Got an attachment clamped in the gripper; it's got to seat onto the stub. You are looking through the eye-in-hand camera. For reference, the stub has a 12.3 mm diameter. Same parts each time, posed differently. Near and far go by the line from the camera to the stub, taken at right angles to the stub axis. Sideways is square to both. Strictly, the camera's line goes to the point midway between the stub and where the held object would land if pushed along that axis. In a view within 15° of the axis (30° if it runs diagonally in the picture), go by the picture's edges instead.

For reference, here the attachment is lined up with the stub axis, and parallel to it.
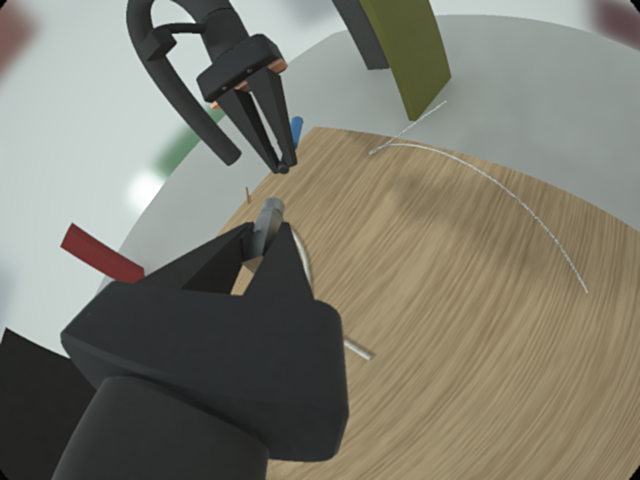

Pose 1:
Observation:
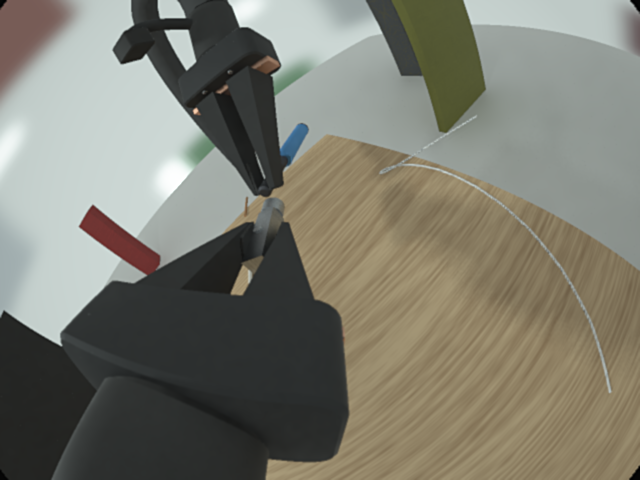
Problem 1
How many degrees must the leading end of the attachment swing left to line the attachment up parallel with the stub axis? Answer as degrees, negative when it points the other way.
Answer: -7

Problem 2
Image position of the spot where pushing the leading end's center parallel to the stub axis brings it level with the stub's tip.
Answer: (276,199)

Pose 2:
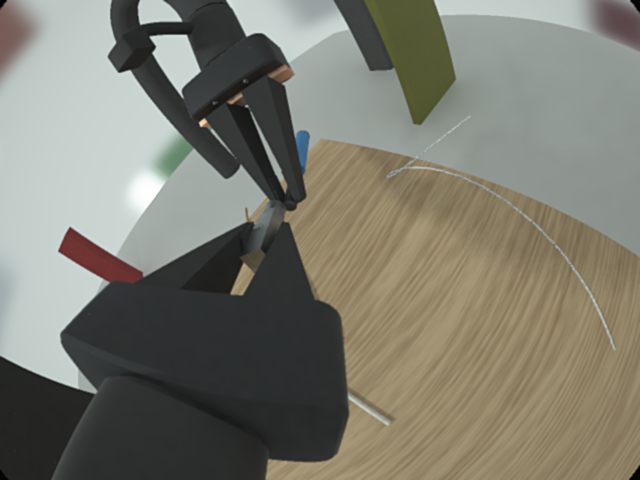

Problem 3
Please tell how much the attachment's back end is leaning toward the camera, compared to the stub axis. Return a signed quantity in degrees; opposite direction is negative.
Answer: +6

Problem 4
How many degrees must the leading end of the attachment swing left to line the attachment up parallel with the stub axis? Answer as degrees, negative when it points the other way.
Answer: +3

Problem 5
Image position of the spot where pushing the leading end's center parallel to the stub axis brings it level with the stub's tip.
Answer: (275,208)

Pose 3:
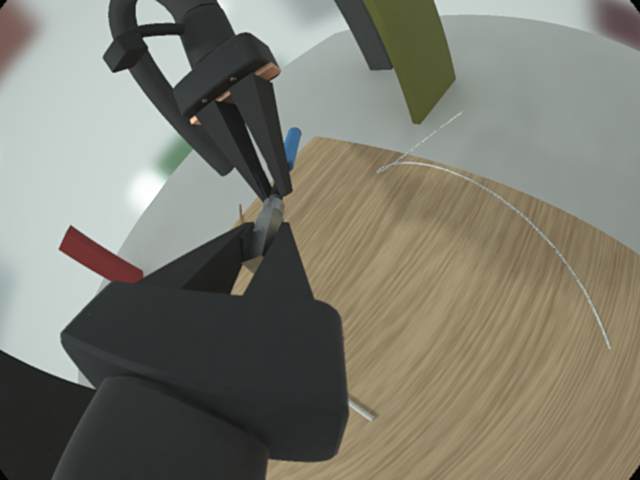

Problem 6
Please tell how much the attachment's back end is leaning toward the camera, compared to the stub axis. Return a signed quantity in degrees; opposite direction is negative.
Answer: 0

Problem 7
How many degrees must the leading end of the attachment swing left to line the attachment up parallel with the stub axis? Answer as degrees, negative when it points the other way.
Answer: 0

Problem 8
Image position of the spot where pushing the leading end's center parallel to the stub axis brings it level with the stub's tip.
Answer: (275,201)

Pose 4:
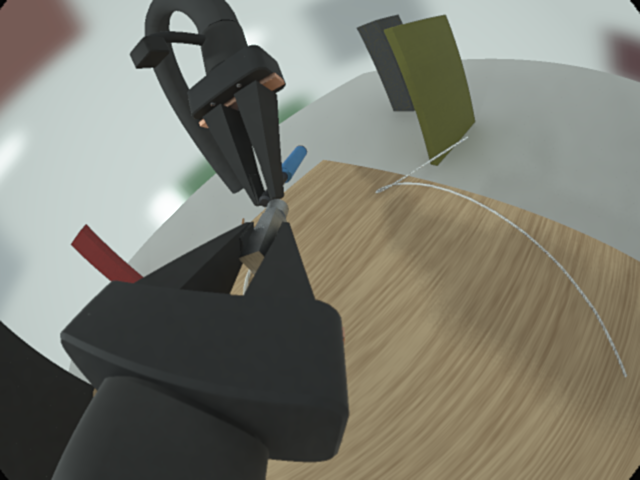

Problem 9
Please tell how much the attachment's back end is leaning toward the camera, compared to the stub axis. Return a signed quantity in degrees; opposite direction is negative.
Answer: -3

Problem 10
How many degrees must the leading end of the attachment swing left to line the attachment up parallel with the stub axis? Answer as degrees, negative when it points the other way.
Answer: -5

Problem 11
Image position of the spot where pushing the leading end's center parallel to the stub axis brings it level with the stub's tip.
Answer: (280,204)
